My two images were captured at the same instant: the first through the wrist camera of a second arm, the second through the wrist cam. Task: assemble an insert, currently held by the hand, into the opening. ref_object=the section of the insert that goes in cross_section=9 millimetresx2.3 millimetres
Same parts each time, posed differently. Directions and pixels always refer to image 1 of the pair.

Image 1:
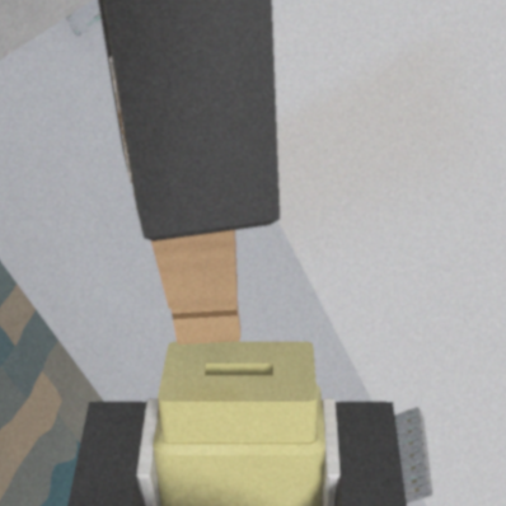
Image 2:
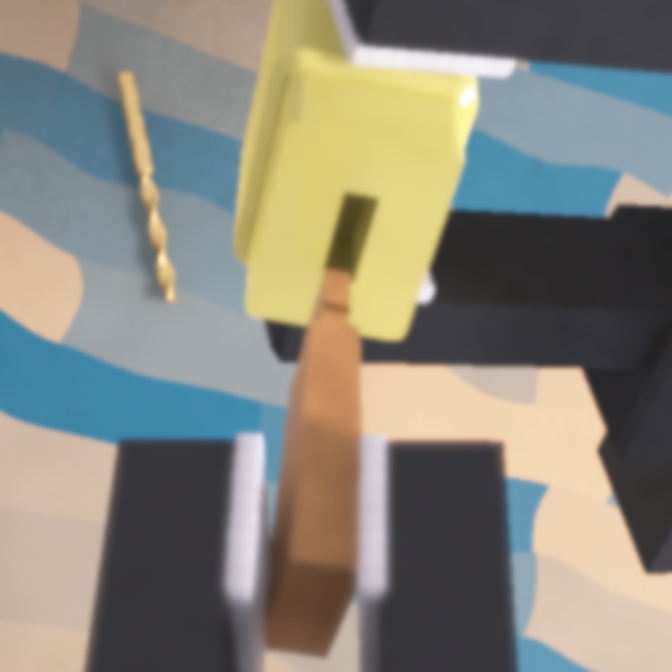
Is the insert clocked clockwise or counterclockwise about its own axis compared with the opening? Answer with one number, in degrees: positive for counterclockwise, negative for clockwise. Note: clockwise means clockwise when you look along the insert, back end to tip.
-0.6
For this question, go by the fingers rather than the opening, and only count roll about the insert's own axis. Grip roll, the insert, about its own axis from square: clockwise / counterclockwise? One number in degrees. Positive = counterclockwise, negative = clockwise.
-13.9
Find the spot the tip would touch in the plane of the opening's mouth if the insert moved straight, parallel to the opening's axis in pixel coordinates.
(211, 365)

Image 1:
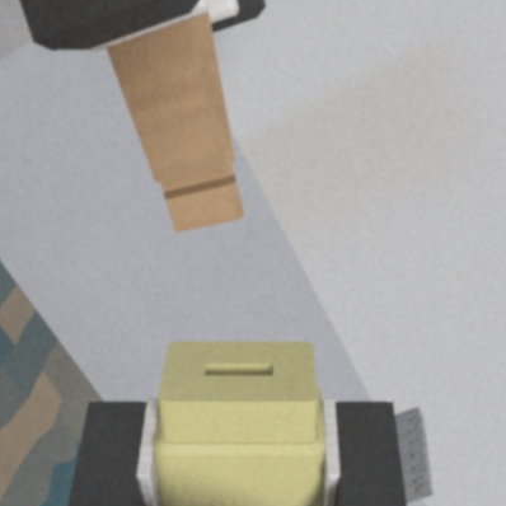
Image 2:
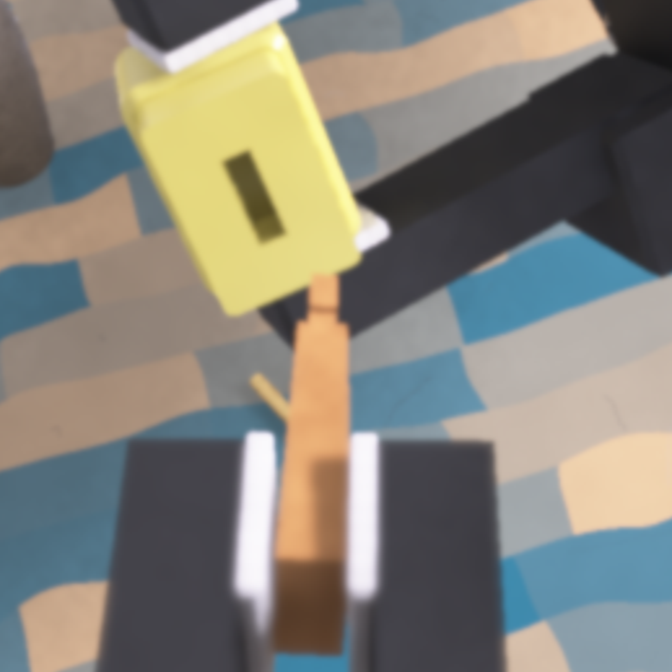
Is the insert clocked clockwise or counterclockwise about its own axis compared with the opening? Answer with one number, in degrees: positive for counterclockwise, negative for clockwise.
-23.1
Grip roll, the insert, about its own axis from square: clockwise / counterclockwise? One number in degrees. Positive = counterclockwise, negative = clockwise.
-3.9
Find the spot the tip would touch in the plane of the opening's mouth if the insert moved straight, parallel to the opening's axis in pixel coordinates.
(218, 378)
